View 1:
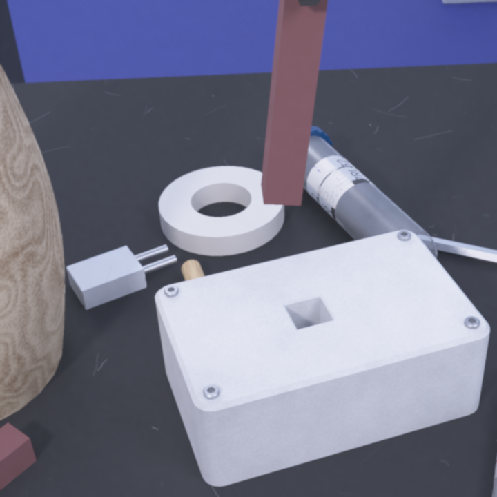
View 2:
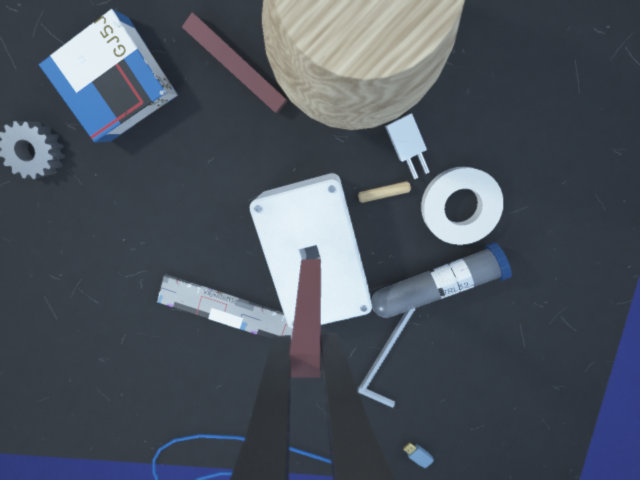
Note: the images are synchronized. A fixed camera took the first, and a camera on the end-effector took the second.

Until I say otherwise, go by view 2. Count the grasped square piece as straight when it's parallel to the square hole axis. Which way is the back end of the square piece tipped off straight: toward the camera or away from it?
The back end is tipped away from the camera.
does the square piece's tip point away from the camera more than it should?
no
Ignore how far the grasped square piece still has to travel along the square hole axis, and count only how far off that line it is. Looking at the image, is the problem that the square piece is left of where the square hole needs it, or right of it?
It's right of it.
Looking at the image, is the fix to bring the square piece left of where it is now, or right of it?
The fix is to bring it left.
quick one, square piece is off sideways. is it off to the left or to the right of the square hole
to the right
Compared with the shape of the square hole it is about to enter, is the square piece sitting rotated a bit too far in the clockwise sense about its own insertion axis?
Yes
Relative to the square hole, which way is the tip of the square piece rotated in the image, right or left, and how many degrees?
Left, 3 degrees
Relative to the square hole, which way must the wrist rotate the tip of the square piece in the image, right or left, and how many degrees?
Right, 3 degrees
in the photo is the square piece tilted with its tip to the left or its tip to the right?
left
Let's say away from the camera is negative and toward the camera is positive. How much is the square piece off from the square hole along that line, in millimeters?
+7.8 mm
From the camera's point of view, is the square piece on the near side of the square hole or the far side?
The near side.
